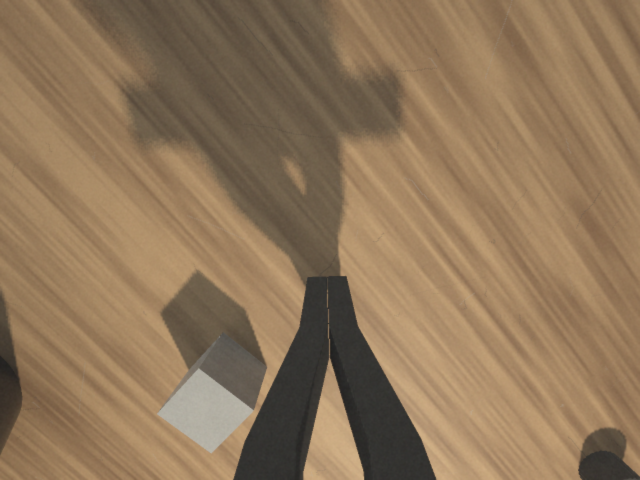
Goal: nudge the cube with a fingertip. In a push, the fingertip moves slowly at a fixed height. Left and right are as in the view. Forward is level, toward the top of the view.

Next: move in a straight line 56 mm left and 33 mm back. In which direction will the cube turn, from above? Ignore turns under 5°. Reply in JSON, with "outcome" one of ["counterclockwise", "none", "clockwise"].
{"outcome": "counterclockwise"}

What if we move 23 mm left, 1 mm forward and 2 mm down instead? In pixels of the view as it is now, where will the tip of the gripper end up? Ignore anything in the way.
(276, 288)
